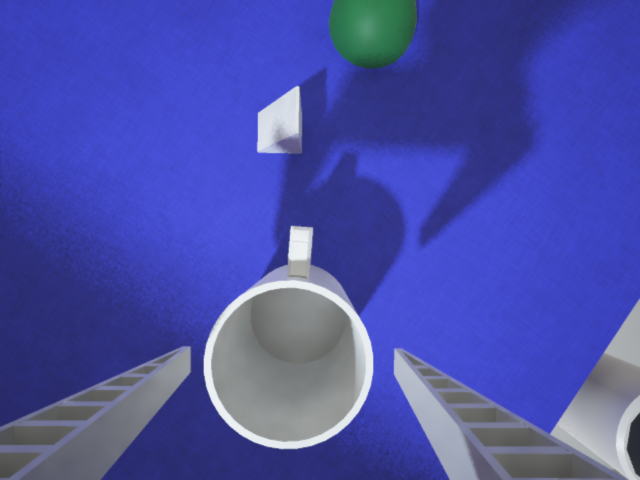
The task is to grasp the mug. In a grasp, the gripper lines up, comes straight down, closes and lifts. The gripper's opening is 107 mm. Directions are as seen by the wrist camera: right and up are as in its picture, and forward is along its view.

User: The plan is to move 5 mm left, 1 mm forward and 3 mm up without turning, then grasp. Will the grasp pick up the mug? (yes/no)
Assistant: yes

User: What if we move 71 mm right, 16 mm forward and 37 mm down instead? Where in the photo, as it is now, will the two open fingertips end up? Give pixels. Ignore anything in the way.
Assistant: (325, 410) and (507, 411)

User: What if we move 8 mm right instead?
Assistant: (206, 359) and (410, 361)

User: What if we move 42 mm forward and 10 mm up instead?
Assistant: (218, 318) and (378, 320)
